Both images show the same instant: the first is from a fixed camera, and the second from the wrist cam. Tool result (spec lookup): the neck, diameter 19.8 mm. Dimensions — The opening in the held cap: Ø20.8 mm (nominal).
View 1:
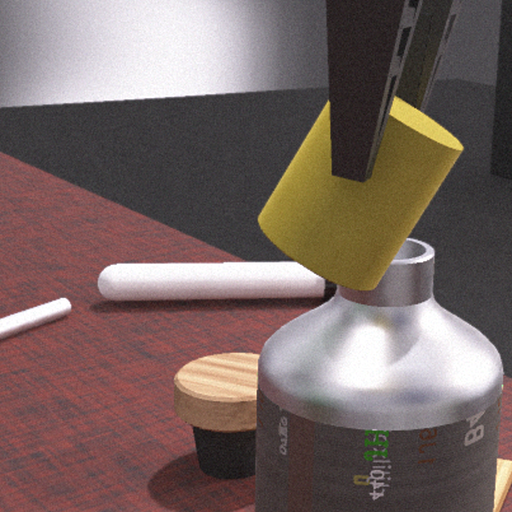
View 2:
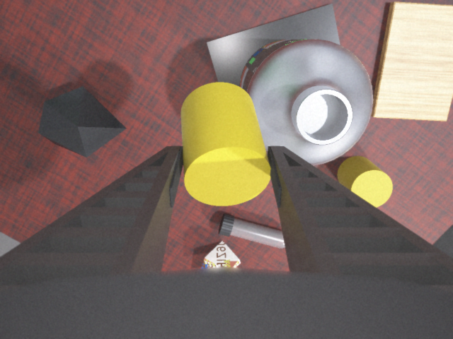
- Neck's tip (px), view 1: (387, 248)
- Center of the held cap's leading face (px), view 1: (317, 251)
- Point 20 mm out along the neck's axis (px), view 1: (391, 152)
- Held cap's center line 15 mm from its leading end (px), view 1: (362, 178)
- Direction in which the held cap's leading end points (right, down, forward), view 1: [-0.53, 0.83, 0.17]
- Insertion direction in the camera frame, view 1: [-0.06, 0.97, 0.23]
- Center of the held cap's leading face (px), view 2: (217, 112)
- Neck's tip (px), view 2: (324, 117)
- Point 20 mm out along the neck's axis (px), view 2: (341, 130)
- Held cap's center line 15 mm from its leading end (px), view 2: (222, 144)
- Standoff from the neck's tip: 9.0 mm
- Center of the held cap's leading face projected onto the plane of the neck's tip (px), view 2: (218, 108)
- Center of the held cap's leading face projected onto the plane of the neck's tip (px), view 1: (315, 302)
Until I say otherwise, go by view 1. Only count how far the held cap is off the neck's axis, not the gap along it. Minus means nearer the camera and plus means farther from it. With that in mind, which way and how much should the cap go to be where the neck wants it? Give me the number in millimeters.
+34.3 mm
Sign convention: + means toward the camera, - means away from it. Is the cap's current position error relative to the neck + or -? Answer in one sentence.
The error is +.
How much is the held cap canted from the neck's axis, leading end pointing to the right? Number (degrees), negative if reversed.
-28.6
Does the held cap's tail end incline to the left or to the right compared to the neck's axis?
Right
